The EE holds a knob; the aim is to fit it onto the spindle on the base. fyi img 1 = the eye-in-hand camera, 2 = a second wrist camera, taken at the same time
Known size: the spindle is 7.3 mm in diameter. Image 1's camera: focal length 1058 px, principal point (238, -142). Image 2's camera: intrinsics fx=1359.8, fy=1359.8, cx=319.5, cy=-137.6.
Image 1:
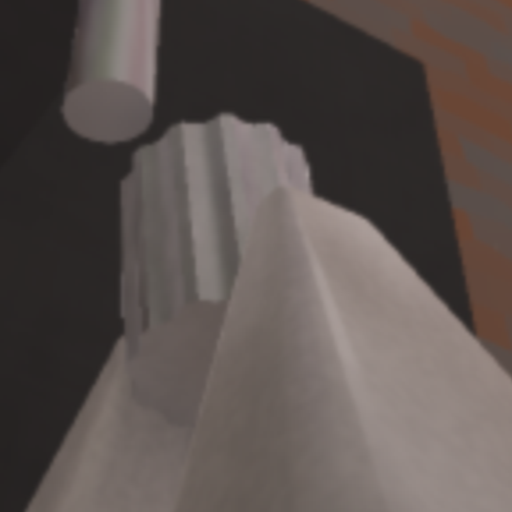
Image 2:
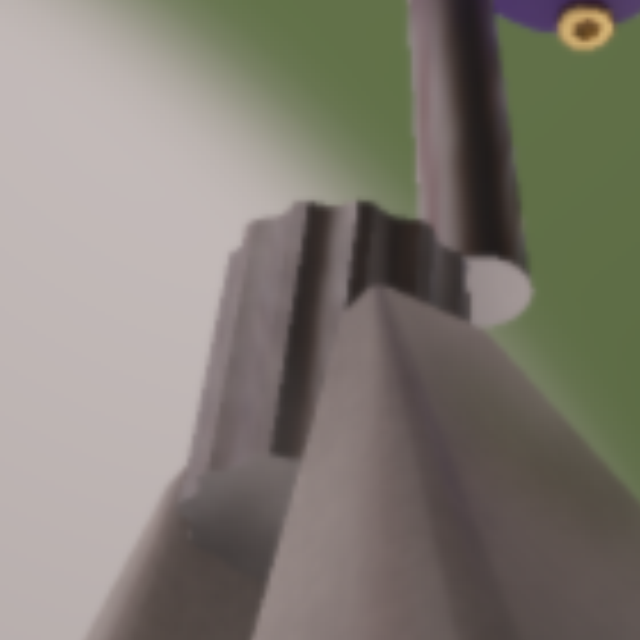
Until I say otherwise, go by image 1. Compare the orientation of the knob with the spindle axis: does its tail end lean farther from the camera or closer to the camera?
Closer
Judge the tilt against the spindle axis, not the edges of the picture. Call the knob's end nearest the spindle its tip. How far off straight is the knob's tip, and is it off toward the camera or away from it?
3°, away from the camera
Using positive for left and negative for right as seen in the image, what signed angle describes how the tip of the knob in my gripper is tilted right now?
5°
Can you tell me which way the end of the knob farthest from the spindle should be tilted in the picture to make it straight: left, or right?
Left
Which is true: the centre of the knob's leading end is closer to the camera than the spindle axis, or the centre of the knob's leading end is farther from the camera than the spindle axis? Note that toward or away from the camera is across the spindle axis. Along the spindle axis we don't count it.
Farther
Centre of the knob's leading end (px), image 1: (215, 185)
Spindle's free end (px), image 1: (108, 111)
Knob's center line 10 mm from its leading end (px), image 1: (228, 288)
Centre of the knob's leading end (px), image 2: (349, 278)
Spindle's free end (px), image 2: (477, 293)
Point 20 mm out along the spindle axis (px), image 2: (504, 592)
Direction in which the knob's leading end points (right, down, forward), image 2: [0.12, -0.60, 0.79]
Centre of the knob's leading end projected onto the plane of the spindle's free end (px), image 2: (349, 237)
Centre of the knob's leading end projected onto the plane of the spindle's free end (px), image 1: (215, 154)
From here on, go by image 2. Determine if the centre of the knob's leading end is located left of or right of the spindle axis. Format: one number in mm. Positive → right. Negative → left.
-8.3
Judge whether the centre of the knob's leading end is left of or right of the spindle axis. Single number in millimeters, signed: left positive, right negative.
+8.3
